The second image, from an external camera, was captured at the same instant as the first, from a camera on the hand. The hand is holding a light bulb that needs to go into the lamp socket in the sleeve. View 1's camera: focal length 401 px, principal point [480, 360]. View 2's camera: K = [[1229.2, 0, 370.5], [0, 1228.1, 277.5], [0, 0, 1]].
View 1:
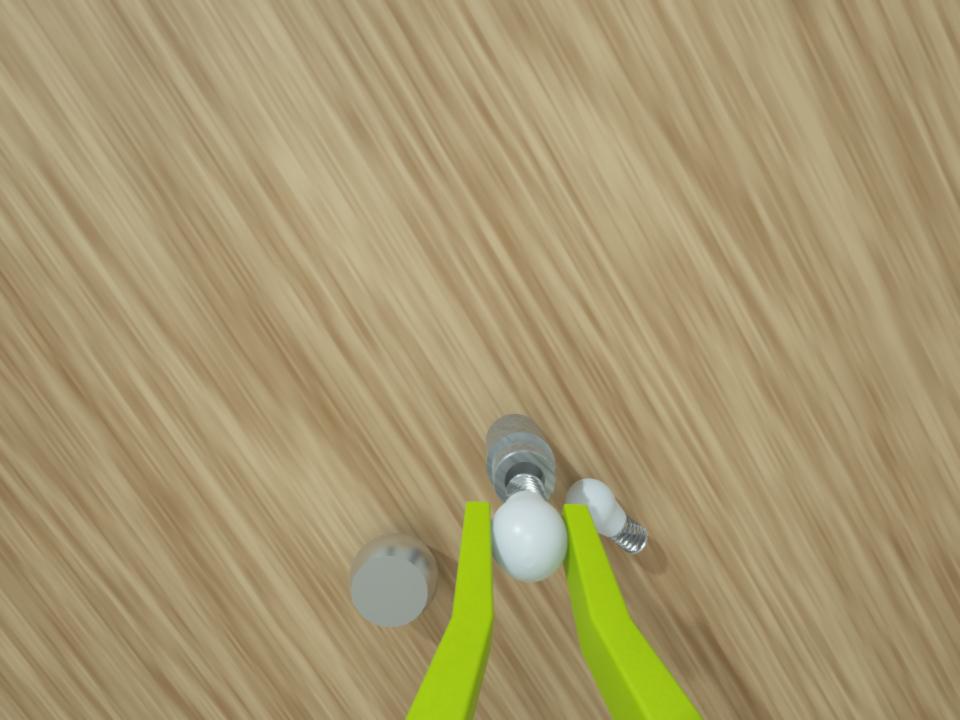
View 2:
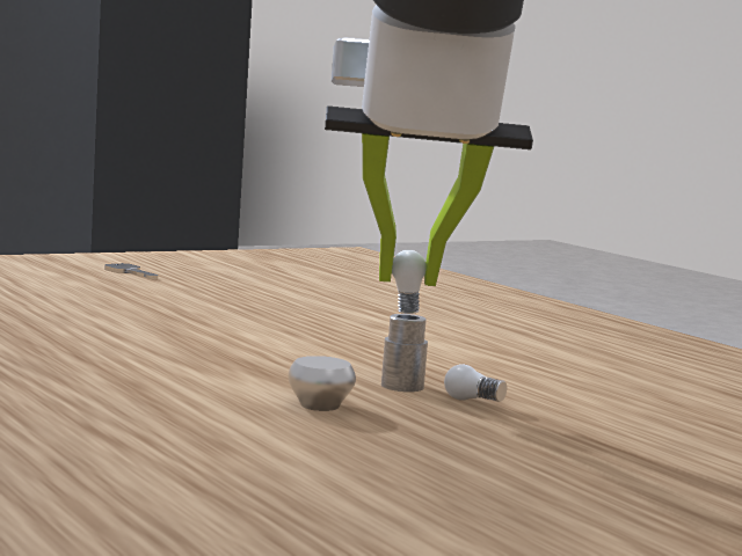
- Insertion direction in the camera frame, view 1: [0.00, -0.11, 0.99]
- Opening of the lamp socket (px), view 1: [524, 481]
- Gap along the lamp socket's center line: 3.5 mm
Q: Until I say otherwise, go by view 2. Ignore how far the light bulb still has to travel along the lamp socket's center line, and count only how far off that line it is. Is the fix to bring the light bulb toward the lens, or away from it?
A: Away from the lens, 1.6 mm.
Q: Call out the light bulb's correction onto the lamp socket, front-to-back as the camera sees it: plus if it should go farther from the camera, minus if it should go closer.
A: +1.6 mm
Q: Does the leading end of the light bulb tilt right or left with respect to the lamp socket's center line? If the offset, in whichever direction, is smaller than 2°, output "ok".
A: Right
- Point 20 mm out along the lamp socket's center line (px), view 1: [532, 512]
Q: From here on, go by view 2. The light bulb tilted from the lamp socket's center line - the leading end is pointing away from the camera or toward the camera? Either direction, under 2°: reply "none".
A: Away
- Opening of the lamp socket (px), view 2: [408, 317]
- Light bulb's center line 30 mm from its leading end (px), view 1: [528, 550]
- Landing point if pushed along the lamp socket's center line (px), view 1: [524, 486]
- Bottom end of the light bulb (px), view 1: [525, 491]
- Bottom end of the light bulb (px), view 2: [408, 311]
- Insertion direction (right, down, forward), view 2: [-0.07, 0.98, 0.16]
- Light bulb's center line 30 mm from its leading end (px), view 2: [408, 257]
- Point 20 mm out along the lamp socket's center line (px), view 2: [411, 281]
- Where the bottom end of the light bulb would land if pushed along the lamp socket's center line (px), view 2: [408, 317]
